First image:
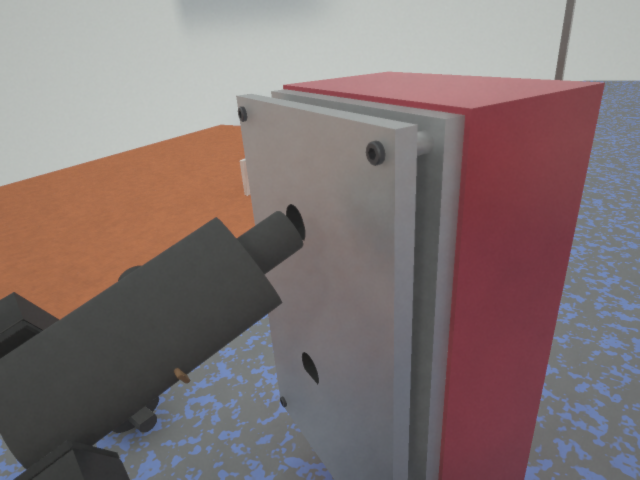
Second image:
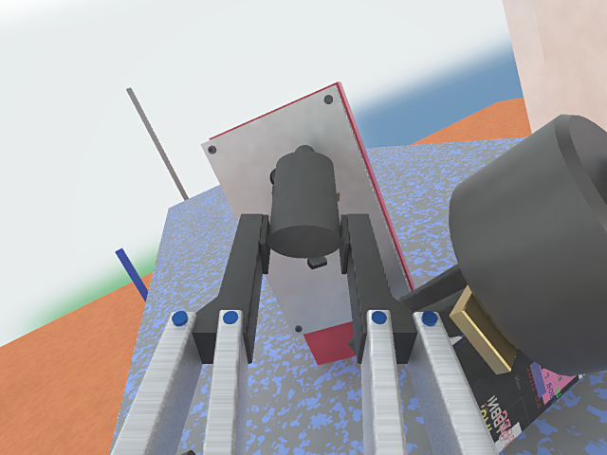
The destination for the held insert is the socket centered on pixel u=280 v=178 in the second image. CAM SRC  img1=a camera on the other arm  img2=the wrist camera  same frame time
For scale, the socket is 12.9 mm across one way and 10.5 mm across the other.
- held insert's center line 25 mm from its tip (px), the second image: [304, 179]
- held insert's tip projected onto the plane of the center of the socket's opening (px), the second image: [307, 150]
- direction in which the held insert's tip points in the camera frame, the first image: [0.78, -0.57, 0.25]
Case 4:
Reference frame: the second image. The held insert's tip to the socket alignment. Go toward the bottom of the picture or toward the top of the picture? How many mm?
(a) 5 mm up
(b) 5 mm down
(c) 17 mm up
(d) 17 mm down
d
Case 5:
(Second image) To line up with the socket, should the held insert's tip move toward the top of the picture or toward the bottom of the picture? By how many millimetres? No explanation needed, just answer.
17 mm down
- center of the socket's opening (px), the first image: [295, 224]
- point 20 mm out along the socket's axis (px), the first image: [235, 241]
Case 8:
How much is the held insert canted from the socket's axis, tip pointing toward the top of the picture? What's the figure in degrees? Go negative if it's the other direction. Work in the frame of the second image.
20
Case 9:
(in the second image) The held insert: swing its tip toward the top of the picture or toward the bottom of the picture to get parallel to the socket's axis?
down
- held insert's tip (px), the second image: [304, 153]
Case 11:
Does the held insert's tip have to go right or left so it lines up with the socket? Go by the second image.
left
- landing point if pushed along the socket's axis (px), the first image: [329, 217]
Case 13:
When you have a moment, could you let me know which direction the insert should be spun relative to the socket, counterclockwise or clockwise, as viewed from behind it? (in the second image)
Counterclockwise
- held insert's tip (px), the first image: [290, 228]
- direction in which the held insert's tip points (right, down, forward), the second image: [0.00, -0.65, 0.76]
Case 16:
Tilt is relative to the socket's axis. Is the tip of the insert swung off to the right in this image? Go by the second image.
No.
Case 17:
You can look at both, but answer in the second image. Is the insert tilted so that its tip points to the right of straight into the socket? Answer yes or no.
no
